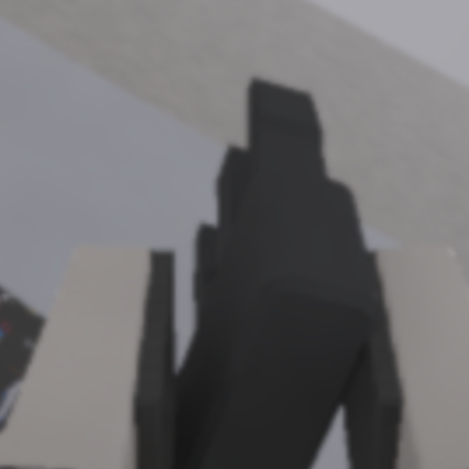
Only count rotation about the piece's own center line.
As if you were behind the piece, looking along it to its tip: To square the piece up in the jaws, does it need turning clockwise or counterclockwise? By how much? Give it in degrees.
counterclockwise, 17 degrees

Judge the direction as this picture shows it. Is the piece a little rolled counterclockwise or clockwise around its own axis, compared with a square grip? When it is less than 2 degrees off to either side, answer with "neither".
clockwise

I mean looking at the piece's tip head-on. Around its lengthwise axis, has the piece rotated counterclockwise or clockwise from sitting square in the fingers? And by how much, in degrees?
counterclockwise, 17 degrees
